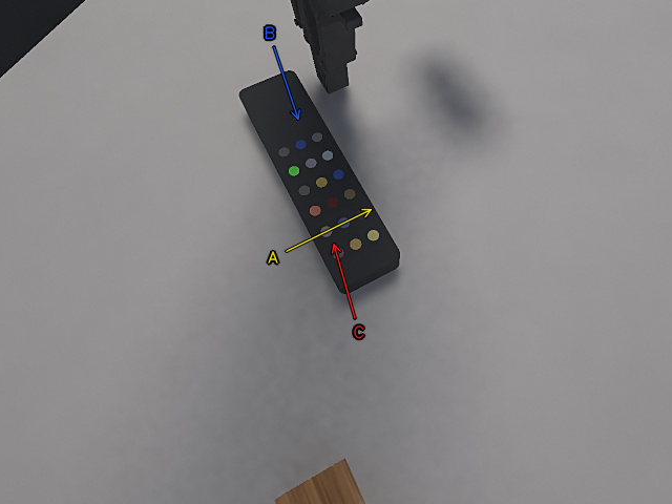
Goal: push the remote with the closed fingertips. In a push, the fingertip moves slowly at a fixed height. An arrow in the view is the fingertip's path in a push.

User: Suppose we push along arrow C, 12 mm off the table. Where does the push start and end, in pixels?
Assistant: From (354, 318) to (334, 244)

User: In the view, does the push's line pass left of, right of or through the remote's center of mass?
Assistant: Through it

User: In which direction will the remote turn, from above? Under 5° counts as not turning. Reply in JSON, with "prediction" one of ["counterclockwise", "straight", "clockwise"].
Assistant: {"prediction": "straight"}
